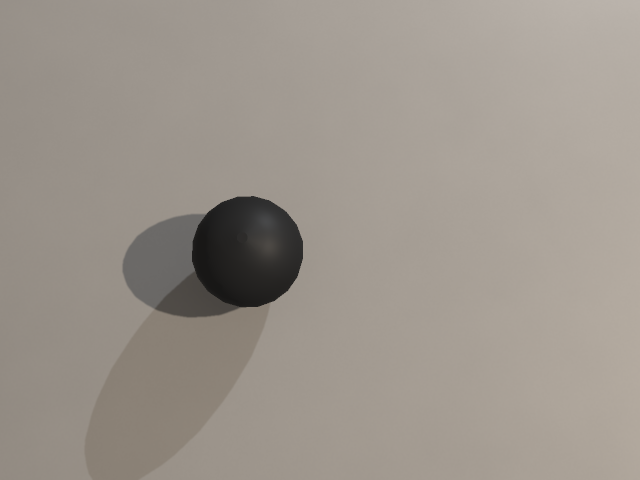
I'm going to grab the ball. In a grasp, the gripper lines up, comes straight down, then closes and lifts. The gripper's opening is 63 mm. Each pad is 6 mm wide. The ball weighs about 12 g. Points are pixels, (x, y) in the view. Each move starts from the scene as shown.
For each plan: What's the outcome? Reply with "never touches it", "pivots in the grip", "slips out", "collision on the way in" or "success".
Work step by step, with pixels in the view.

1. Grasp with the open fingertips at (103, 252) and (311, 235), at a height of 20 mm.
Way in: clear.
The fingers overlap it by 14 mm from their tips.
Width at the pads: 32 mm
Once gripped, the pads press on it about 10° from head-on.
Weight: about 12 g
Center of mass: (247, 251), 3 mm horizontally from the middle of where it's gripped
The pads can hold that.
Answer: success

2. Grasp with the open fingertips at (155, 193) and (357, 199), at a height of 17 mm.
Way in: clear.
The fingers overlap it by 8 mm from their tips.
They meet a corner or a slope.
That's too steep for friction to hold.
Answer: slips out

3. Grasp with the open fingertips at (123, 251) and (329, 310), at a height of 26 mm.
Way in: clear.
The fingers overlap it by 5 mm from their tips.
They meet a corner or a slope.
That's too steep for friction to hold.
Answer: slips out
